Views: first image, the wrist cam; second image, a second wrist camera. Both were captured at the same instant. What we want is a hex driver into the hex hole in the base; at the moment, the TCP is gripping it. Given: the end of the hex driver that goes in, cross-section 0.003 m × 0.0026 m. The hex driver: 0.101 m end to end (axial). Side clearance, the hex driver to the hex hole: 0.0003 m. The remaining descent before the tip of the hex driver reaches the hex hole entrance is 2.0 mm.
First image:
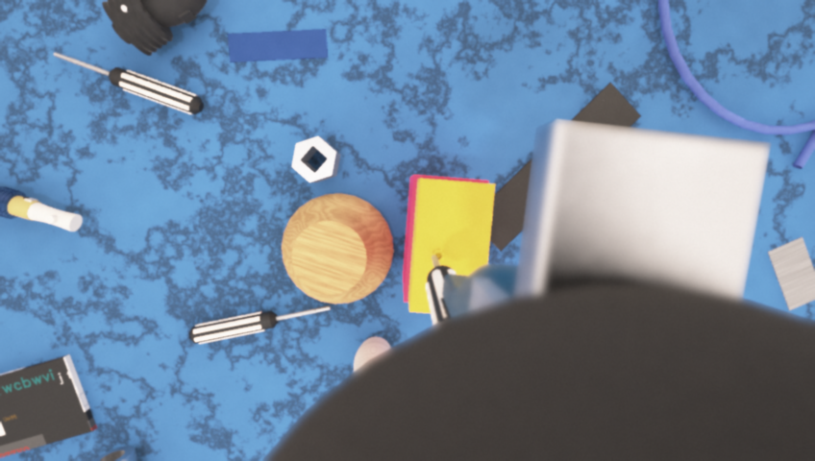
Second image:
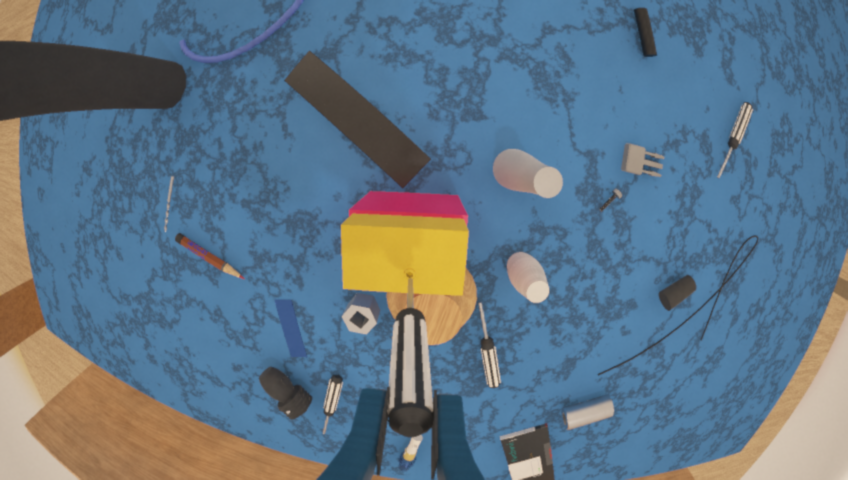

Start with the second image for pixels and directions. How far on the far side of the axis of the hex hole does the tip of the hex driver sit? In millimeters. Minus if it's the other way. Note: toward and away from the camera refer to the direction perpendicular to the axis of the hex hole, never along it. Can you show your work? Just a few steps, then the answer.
Tip at [410, 280], hex hole at [409, 274]
Gap along the axis ≈ 2.0 mm
Pushed straight in, it lands at [410, 278]
Its miss has a component of 3.6 px to the far side
Scale that way ≈ 1.73 px/mm
Offset = 3.6 / 1.73 = 2.1 mm
So: 2.1
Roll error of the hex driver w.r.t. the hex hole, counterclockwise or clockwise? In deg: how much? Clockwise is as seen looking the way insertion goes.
Can't tell exactly from this view: probably between 9° clockwise and 30° counterclockwise. I'd look again from closer, or from another side.
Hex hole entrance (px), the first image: [438, 256]
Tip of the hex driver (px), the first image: [434, 257]
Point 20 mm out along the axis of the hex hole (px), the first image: [442, 263]
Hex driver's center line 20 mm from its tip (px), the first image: [437, 267]
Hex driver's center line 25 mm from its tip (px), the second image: [410, 302]
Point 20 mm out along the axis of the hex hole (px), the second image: [407, 291]
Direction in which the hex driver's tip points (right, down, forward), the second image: [-0.04, -0.29, 0.96]
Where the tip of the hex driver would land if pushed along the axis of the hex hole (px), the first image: [433, 257]
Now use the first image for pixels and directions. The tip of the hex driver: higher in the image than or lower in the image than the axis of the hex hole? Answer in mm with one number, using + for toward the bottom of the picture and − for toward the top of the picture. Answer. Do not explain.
0.4
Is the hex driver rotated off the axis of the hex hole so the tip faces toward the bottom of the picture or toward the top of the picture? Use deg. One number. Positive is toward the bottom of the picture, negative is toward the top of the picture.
-3
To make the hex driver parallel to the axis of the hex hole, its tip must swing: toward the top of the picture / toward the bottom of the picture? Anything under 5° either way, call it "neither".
neither
